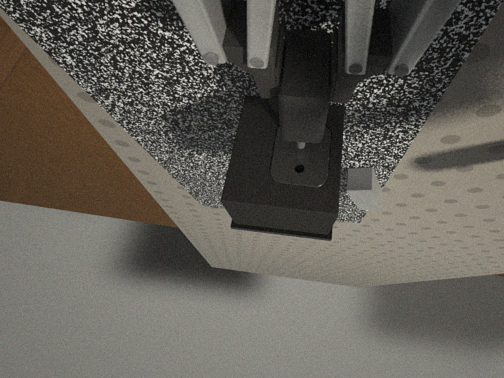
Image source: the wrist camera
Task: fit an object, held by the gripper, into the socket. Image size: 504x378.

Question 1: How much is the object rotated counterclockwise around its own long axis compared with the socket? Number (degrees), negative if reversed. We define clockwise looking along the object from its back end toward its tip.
3
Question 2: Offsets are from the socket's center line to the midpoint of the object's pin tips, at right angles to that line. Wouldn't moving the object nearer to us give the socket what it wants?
Yes
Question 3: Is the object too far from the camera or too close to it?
Too far from the camera, by 12 mm.
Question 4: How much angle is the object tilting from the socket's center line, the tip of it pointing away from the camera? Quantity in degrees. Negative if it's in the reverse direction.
-1
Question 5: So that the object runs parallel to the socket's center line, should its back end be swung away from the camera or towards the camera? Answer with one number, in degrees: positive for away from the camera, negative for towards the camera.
-1
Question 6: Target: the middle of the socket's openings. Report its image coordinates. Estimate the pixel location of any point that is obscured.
(301, 151)
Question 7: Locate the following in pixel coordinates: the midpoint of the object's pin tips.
(301, 130)
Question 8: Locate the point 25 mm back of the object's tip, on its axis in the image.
(303, 101)
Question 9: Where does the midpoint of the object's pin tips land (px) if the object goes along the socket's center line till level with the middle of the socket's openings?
(301, 132)
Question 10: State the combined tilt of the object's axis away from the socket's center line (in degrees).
2
